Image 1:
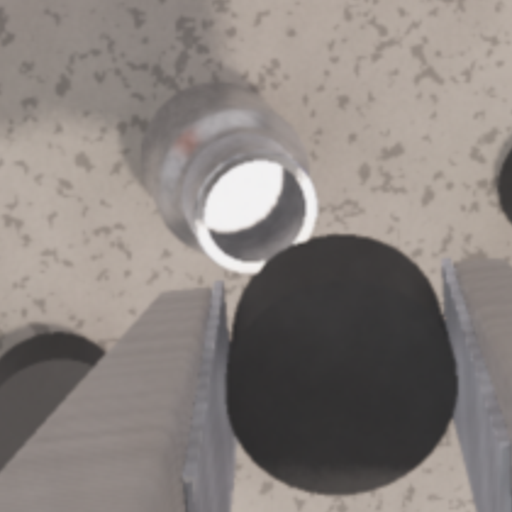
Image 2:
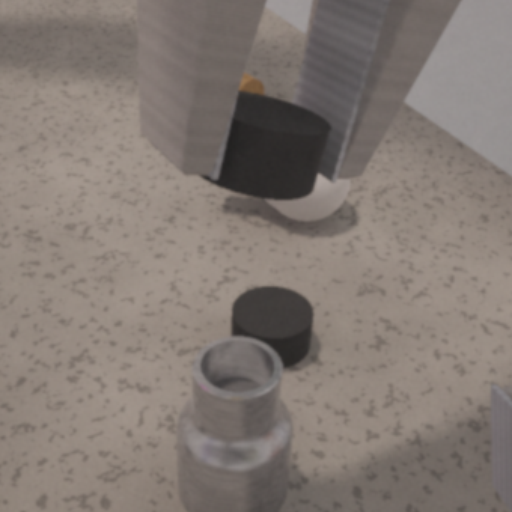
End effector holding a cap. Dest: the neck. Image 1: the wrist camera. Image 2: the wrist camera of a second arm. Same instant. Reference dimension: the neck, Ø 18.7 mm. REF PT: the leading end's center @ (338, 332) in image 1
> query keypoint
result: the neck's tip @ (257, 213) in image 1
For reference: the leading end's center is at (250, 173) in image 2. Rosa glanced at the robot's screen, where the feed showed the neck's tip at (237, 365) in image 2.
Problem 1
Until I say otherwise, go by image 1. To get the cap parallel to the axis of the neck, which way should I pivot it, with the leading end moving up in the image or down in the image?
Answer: down
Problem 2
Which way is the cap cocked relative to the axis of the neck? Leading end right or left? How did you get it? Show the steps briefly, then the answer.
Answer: Leading end at (338, 332)
10 mm back along its center line: (342, 381)
If it were straight, that would be at (366, 372)
The difference has a component of 23.6 px left
At about 9.67 px/mm, that's 23.6 / 9.67 = 2.4 mm
Its tail end leans asin(2.4 / 10) = 14° that way, so its leading end points right
So: right
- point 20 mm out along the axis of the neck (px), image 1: (289, 258)
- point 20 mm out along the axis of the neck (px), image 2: (240, 288)
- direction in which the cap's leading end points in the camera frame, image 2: [-0.24, 0.90, 0.36]
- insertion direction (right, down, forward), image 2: [-0.05, 0.85, 0.52]
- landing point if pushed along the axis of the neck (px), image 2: (242, 365)
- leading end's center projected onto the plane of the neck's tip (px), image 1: (251, 210)
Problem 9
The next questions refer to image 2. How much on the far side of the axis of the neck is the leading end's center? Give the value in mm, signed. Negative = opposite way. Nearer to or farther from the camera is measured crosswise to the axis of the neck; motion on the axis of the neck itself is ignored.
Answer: -0.1
